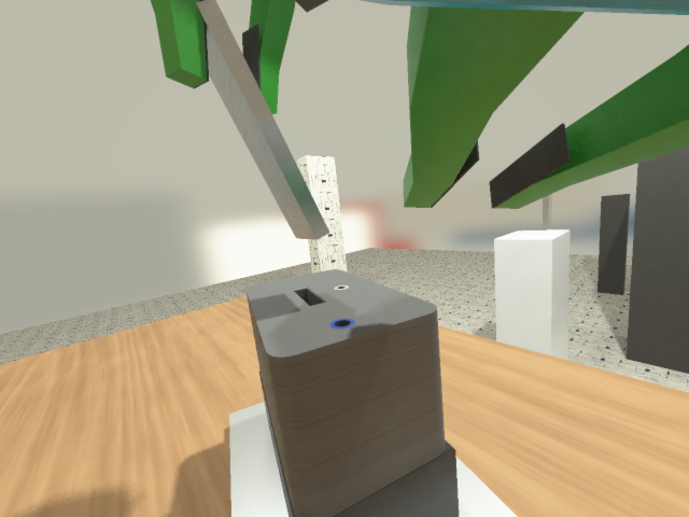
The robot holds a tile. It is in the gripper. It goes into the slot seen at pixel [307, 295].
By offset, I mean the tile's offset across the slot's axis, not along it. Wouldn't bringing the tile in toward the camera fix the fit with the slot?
No

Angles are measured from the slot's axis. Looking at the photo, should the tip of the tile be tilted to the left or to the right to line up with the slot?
To the left.

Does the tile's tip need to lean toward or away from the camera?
It needs to lean toward the camera.

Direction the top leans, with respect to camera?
Toward the camera.

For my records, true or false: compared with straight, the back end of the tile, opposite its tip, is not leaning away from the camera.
True

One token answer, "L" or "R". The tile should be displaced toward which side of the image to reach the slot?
L
